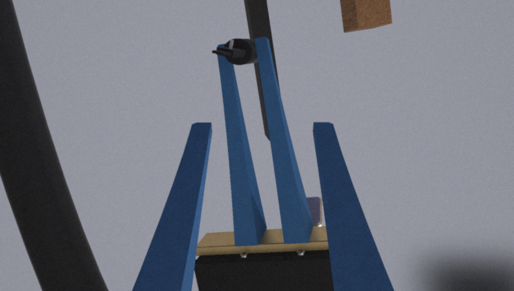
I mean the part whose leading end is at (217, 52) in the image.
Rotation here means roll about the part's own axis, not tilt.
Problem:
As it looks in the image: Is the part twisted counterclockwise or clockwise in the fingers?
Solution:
Clockwise
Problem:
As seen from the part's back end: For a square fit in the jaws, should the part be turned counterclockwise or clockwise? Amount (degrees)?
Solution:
20.3° clockwise
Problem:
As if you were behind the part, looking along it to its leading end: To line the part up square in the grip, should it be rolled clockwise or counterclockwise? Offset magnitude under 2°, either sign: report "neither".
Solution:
Clockwise
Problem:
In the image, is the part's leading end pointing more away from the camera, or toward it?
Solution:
Toward
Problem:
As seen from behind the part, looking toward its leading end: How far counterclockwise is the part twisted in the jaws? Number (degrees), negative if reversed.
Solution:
20.3
